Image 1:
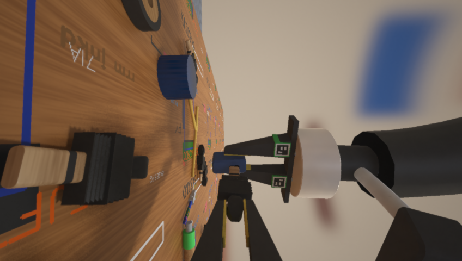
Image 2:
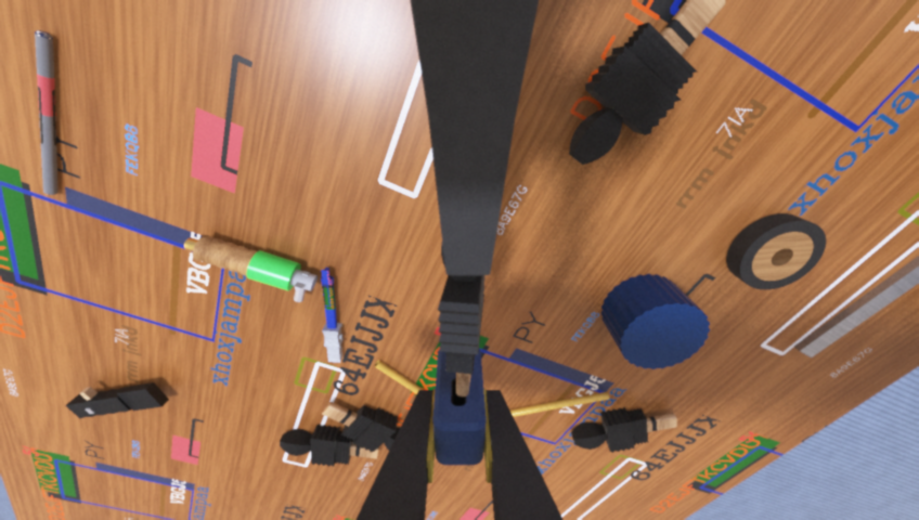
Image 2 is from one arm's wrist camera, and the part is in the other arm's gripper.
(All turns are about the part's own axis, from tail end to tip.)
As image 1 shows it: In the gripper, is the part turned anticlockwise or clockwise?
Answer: clockwise
